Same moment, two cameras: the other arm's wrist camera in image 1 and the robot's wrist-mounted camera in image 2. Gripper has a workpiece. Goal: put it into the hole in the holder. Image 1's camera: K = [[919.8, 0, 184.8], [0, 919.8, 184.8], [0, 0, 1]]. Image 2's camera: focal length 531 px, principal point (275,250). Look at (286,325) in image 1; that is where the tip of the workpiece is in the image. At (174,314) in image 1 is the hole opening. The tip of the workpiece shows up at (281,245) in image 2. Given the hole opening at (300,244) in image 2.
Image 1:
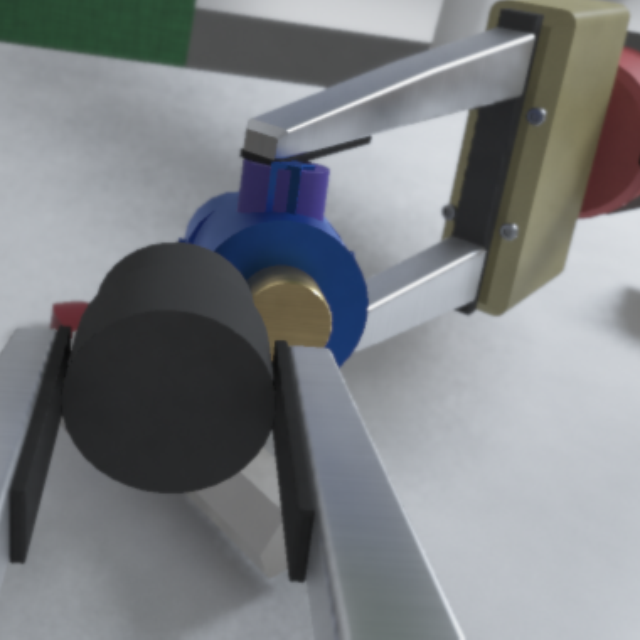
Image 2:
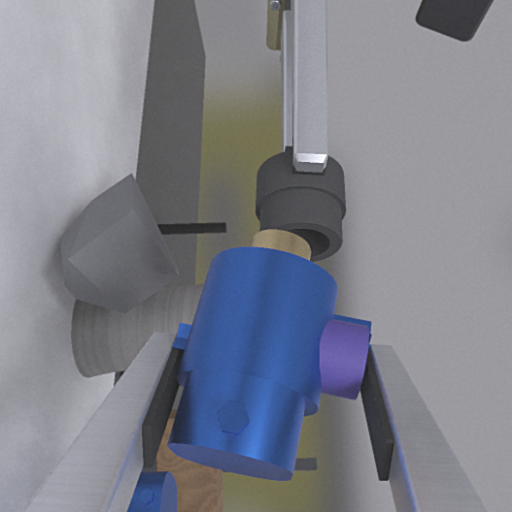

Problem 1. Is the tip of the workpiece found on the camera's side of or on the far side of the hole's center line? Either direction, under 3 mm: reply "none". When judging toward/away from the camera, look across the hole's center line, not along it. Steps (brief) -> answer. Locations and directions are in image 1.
Image 1: tip at (286,325), hole at (174,314)
Image 2: tip at (281,245), hole at (300,244)
Let g be the gap along the axis, d the offset away from image 1's camera, and s the offset to the right in image 1
s ≈ 17.6 mm
In image 1 it looks -0.6 mm out along the axis: 0.48 g - 0.87 d + 0.11 s = -0.6
In image 2 it looks 0.2 mm out along the axis: 0.87 g - 0.12 d - 0.49 s = 0.2
Solving: g = 11.4 mm, d = 9.2 mm
So: far side
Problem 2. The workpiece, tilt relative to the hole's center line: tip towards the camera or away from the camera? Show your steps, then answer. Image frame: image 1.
Tip at (286,325)
50 mm back along its center line: (260,251)
If it were straight, that would be at (267,211)
The difference has a component of 38.2 px away from the camera
At about 4.22 px/mm, that's 38.2 / 4.22 = 9.1 mm
Its rear end leans asin(9.1 / 50) = 10° that way, so its tip points towards the camera
So: towards
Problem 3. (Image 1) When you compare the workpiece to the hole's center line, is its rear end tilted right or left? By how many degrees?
left, 2°
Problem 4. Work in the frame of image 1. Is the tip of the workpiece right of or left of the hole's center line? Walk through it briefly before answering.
Tip at (286,325), hole at (174,314)
Gap along the axis ≈ 11.5 mm
Pushed straight in, it lands at (293,362)
Its miss has a component of 115.6 px right
Scale that way ≈ 6.58 px/mm
Offset = 115.6 / 6.58 = 17.6 mm
So: right
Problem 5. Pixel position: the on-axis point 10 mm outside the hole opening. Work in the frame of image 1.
(176,284)
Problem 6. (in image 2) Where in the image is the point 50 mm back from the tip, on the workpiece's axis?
(233,453)
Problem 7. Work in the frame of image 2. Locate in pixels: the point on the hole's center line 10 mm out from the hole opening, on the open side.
(301,274)
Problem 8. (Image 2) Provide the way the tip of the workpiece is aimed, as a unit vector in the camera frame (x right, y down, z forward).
[0.20, -0.86, 0.48]
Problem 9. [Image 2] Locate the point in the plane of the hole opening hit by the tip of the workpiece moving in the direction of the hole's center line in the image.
(282,207)
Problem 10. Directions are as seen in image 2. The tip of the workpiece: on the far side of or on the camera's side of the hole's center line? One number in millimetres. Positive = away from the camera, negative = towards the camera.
-19.2
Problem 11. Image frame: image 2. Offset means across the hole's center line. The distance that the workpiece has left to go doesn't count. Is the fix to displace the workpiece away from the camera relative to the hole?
Yes
